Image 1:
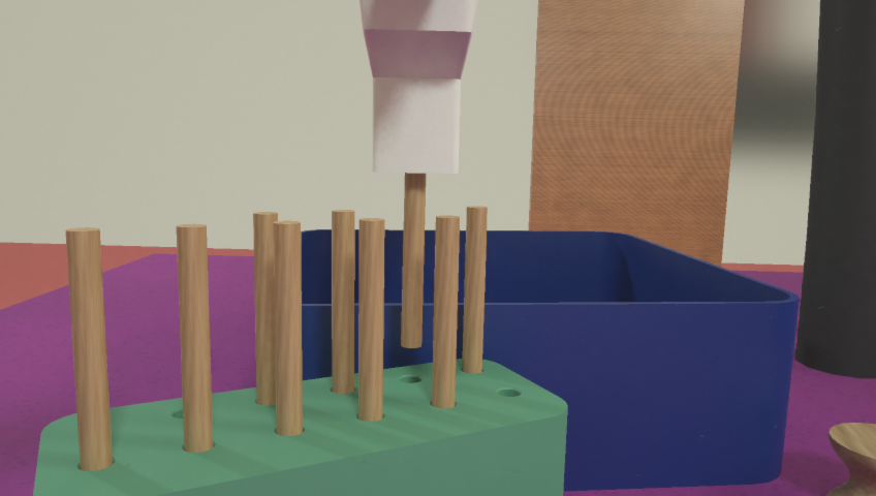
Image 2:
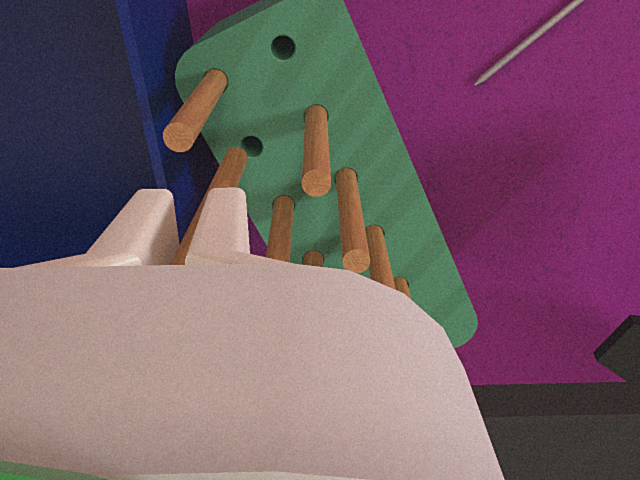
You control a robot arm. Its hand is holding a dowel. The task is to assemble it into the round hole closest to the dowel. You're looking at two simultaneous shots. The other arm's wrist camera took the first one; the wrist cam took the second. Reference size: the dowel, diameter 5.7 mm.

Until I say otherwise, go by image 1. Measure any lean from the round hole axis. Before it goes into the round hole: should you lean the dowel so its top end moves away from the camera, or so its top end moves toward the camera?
toward
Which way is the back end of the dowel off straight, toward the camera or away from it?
Away from the camera, by 2°.
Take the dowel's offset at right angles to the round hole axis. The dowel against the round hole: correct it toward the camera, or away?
toward the camera
